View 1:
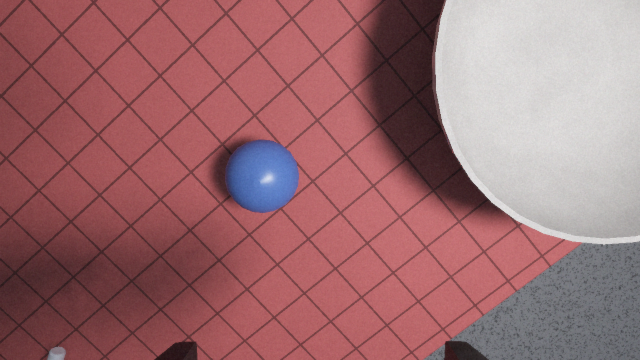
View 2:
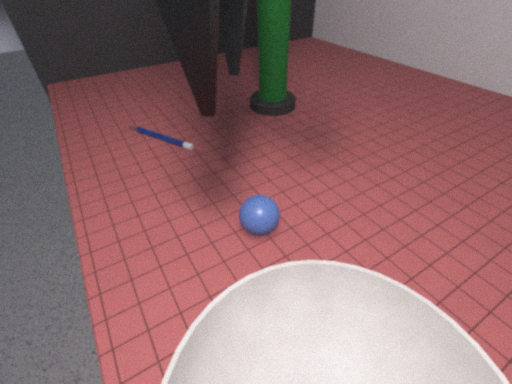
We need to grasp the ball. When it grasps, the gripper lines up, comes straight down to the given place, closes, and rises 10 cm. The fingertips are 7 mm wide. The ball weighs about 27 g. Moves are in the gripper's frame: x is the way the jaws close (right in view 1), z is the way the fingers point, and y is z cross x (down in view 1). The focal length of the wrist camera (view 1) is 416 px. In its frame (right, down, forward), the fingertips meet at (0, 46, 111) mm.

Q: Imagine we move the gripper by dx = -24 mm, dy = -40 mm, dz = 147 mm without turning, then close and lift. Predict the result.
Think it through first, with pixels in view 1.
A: Open fingertips: (225, 140) and (336, 140)
Their height above the table: 21 mm
Way in: clear.
The fingers overlap it by 14 mm from their tips.
They only catch its edge, so the first finger pushes it aside.
Answer: A finger catches its edge, and pushes it aside.
